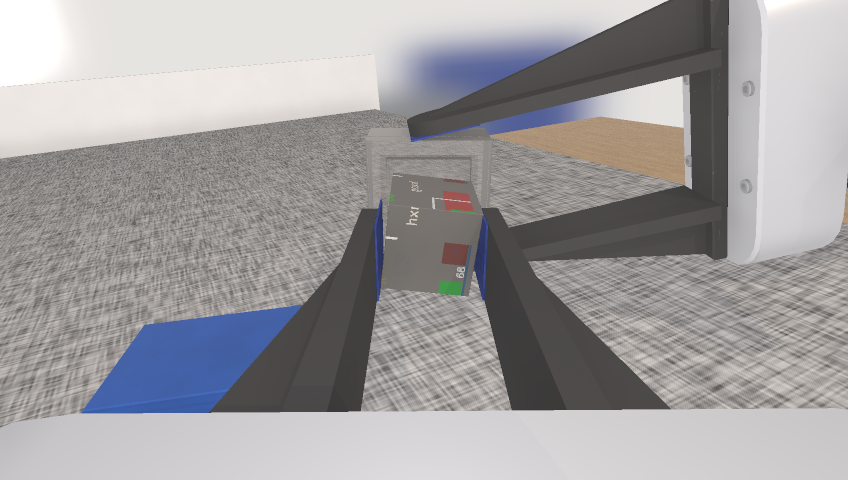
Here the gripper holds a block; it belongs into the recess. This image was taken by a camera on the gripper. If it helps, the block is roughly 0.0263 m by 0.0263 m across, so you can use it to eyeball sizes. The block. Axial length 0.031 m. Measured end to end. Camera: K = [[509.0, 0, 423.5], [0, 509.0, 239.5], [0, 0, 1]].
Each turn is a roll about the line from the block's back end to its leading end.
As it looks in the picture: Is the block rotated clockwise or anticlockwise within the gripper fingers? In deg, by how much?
Clockwise, 7 deg
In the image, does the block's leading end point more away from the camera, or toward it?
Away
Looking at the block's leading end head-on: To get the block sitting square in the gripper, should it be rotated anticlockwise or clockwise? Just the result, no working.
Clockwise
